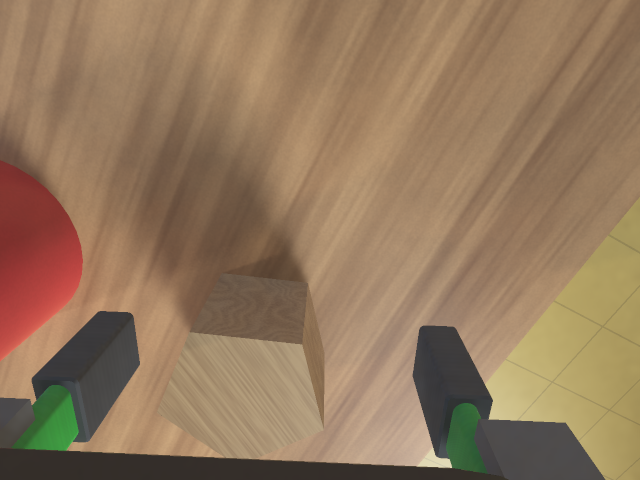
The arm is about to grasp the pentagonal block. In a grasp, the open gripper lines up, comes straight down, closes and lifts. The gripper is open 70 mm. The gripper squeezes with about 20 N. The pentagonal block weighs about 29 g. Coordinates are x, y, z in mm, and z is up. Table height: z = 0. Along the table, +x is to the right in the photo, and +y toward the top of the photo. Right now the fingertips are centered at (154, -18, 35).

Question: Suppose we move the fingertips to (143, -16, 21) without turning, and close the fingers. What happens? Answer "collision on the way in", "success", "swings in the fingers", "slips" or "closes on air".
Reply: success

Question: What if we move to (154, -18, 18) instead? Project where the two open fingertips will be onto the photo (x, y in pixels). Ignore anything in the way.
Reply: (161, 306) and (404, 317)
